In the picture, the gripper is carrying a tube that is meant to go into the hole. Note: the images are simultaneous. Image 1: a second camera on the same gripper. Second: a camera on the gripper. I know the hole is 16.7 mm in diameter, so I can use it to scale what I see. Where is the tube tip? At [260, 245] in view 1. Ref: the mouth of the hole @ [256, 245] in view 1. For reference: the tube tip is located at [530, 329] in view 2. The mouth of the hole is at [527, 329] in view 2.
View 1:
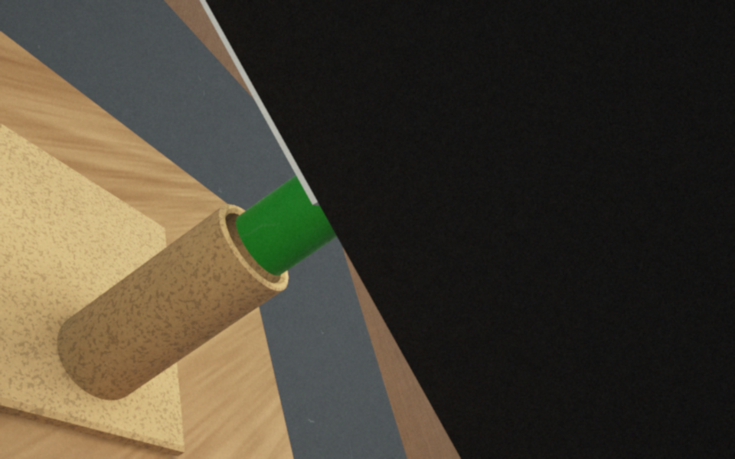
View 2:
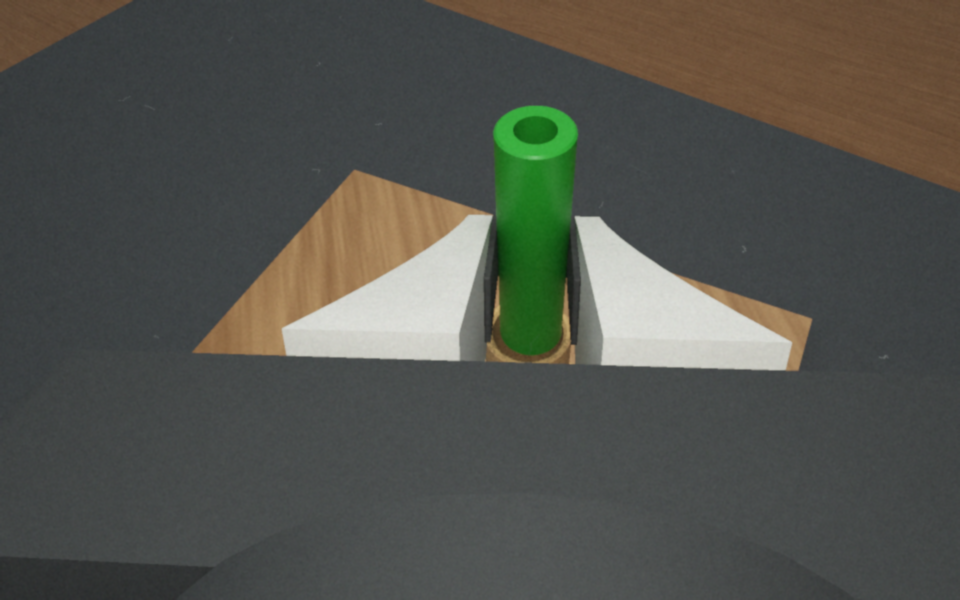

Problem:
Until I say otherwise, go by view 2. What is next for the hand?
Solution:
It's lined up and straight, so guide it straight in.
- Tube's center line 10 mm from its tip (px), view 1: [300, 216]
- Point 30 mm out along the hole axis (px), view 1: [380, 158]
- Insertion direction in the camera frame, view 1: [-0.81, 0.55, 0.18]
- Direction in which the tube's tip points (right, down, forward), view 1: [-0.82, 0.55, 0.17]
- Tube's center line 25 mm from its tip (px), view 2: [532, 257]
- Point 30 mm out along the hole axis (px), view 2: [528, 242]
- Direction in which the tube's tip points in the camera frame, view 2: [0.04, 0.63, 0.78]
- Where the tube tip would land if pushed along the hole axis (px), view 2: [530, 332]
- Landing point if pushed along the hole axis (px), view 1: [256, 248]
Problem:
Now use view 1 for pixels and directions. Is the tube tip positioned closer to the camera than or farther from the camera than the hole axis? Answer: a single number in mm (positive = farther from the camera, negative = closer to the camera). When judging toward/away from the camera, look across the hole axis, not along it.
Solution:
-1
